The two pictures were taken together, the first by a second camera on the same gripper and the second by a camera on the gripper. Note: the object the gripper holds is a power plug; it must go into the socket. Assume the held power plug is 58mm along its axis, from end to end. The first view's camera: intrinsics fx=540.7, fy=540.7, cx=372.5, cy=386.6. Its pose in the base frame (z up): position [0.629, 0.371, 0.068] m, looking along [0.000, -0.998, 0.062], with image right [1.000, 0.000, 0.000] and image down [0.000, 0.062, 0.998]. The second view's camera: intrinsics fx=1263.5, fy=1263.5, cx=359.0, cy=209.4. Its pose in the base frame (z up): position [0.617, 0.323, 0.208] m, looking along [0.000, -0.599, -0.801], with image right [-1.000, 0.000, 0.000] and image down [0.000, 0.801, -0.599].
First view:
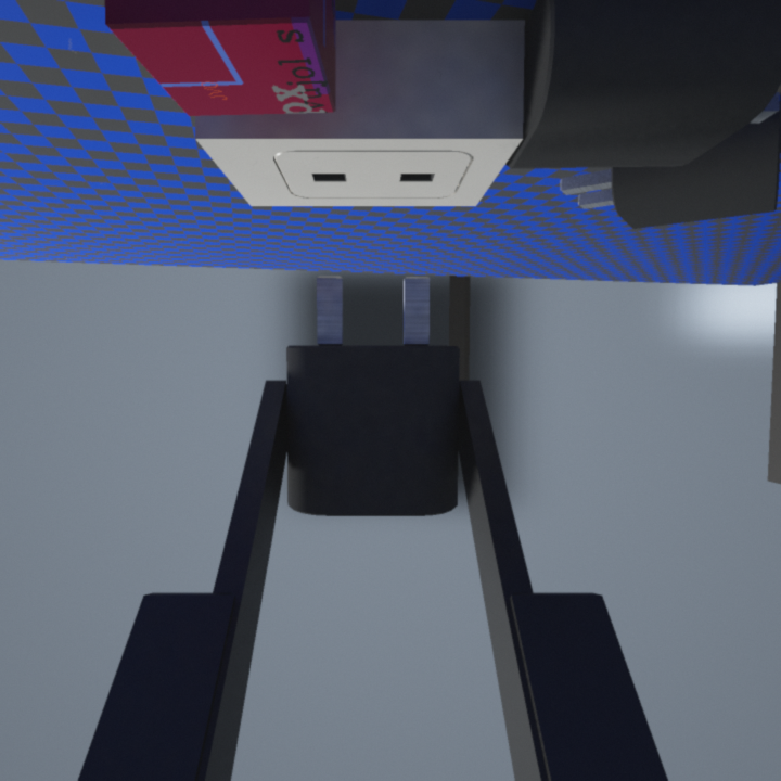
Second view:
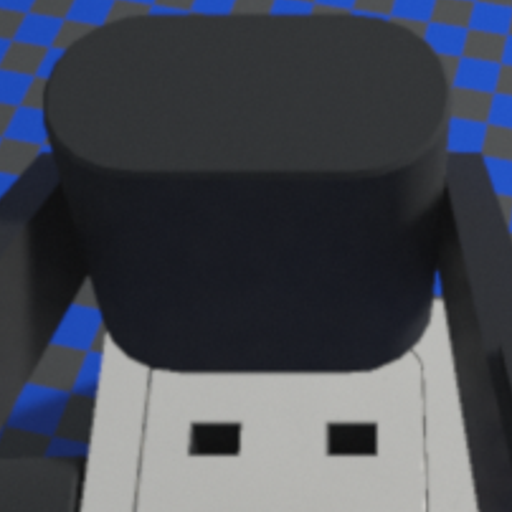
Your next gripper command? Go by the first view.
It's lined up and straight, so slide it straight in.

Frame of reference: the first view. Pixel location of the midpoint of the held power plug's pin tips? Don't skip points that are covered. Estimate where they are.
(373, 277)

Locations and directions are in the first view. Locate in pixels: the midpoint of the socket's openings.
(373, 177)

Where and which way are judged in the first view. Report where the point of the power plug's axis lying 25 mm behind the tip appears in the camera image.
(373, 375)

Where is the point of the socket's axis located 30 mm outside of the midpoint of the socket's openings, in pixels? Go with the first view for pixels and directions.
(373, 297)

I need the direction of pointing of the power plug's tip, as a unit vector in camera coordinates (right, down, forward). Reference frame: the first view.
[0.00, -1.00, -0.07]

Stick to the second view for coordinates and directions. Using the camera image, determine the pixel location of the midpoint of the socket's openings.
(283, 439)

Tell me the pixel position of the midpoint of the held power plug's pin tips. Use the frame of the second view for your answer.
(274, 362)

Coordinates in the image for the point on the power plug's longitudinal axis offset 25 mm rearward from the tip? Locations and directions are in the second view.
(265, 264)

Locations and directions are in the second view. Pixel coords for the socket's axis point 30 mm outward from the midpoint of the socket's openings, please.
(273, 342)

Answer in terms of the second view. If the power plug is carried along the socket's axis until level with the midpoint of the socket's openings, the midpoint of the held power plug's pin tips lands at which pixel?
(283, 440)

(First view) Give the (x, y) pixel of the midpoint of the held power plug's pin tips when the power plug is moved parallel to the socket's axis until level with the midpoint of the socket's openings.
(373, 177)
